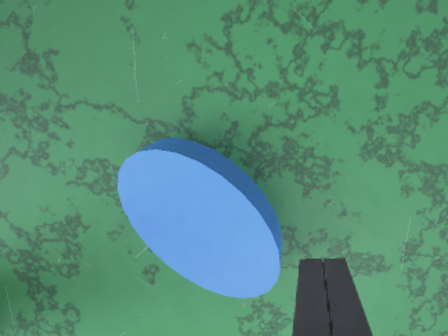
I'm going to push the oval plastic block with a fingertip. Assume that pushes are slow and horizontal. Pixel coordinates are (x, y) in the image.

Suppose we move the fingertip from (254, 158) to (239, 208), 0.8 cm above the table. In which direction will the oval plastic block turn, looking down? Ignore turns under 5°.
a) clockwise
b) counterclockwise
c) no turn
a
